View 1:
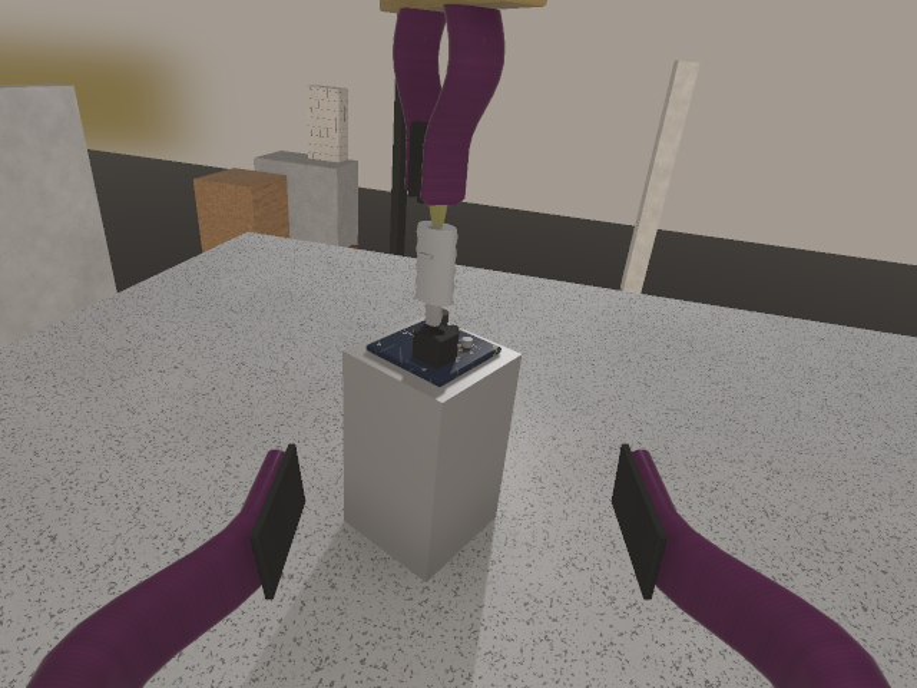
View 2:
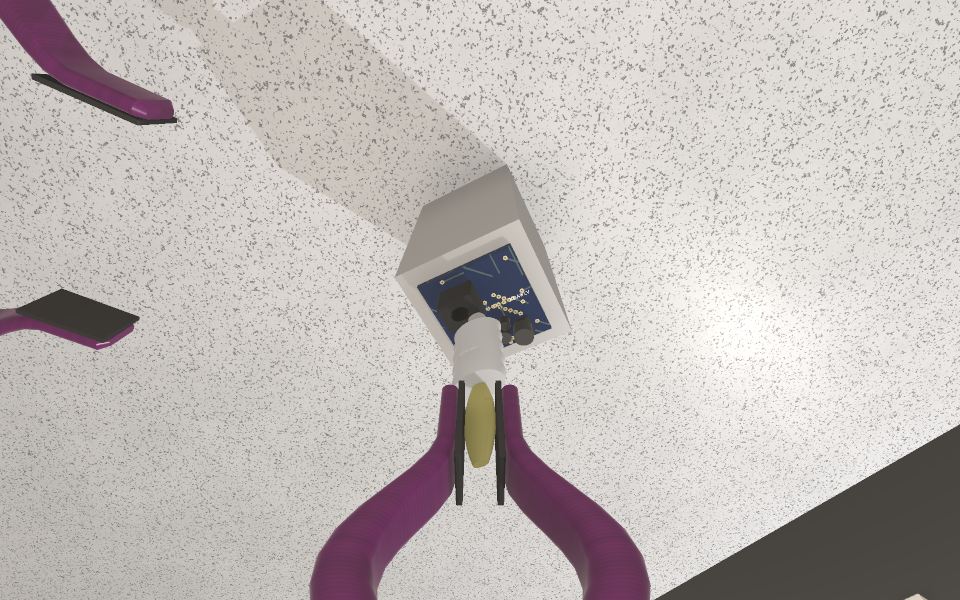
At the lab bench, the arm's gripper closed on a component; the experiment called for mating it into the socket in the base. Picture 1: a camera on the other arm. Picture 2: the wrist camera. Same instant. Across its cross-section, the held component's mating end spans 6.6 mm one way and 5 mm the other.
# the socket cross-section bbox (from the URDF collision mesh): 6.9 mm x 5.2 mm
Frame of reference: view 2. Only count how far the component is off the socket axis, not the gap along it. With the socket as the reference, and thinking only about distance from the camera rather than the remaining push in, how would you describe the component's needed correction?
Closer to the camera
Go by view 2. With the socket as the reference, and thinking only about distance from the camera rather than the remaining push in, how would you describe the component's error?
Further from the camera than the target
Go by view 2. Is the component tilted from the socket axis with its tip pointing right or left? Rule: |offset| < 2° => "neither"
neither
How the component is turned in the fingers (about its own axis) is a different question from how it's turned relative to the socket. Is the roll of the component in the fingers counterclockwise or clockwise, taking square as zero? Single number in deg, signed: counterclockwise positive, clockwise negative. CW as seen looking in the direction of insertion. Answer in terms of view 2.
28
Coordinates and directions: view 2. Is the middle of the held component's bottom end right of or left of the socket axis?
right
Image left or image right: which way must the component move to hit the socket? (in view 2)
Image left
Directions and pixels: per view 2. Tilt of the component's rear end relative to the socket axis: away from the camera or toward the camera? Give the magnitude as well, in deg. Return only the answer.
toward, 1°
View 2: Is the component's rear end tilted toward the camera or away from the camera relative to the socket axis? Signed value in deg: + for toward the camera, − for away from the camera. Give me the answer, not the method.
1
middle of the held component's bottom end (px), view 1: (433, 323)
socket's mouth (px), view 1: (436, 331)
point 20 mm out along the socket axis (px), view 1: (440, 281)
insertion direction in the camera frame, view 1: [-0.09, 0.88, 0.46]
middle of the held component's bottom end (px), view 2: (477, 317)
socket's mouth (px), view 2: (460, 314)
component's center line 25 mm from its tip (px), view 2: (478, 358)
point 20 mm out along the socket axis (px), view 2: (457, 346)
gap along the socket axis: 0.0002 m
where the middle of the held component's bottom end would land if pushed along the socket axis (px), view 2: (477, 317)
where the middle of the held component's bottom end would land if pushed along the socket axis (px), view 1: (433, 324)
